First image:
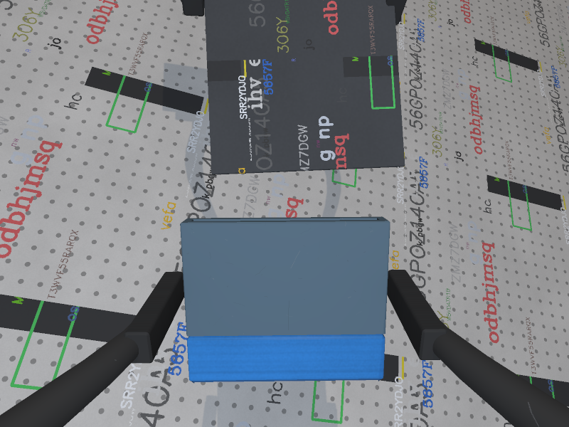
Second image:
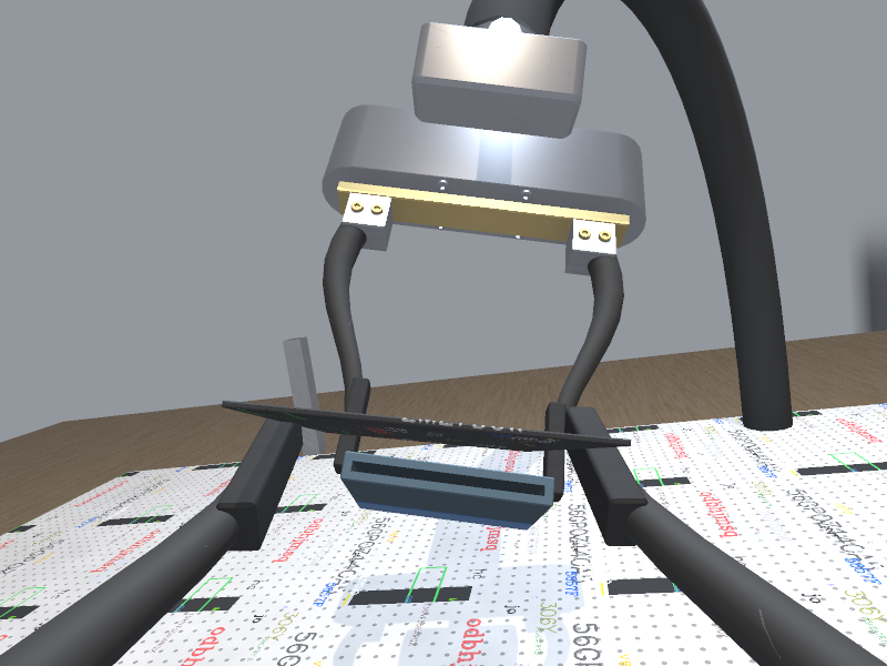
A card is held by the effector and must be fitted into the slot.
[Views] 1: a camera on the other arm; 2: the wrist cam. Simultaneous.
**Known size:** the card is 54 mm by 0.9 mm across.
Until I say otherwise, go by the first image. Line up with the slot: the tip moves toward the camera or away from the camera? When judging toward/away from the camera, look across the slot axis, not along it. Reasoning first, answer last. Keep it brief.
The first image: tip at [309, 170], slot at [285, 219]
The second image: tip at [427, 440], slot at [447, 478]
Let g be the gap along the axis, d the offset away from the first image's camera, and s the offset to the right in the first image
s ≈ 6.9 mm
In the first image it looks 13.6 mm out along the axis: 0.98 g + 0.18 d - 0.01 s = 13.6
In the second image it looks 9.3 mm out along the axis: 0.21 g - 0.98 d + 0.05 s = 9.3
Solving: g = 15.0 mm, d = -5.9 mm
So: away
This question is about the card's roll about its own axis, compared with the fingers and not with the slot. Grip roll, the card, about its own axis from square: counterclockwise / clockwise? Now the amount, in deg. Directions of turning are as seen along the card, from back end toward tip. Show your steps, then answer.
Across its tip, its midline runs from [216, 174] to [399, 166]
Square in the fingers, that would run from [215, 172] to [396, 168]
So it's rolled about 6° clockwise
So: 6° clockwise
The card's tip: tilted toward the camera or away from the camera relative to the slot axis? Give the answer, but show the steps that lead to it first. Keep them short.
If it were straight, the card would be seen about 87° from end-on
It's seen about 100° from end-on
Its back end leans 100 - 87 = 13° away from the camera, so its tip points toward the camera
So: toward
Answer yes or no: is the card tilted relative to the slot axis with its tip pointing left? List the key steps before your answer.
Tip at [309, 170]
30 mm back along its center line: [303, 65]
If it were straight, that would be at [309, 56]
The difference has a component of 5.5 px left
At about 3.66 px/mm, that's 5.5 / 3.66 = 1.5 mm
Its back end leans asin(1.5 / 30) = 3° that way, so its tip points right
So: no
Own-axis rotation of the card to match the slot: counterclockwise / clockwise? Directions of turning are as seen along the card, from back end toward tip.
clockwise
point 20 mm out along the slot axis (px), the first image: [284, 152]
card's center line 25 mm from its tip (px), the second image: [427, 437]
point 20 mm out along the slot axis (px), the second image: [449, 461]
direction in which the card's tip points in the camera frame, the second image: [-0.04, 0.17, 0.98]
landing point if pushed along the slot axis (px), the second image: [427, 454]
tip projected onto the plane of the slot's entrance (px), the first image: [309, 223]
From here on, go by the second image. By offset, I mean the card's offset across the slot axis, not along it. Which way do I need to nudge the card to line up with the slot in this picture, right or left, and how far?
Right, 5.9 mm
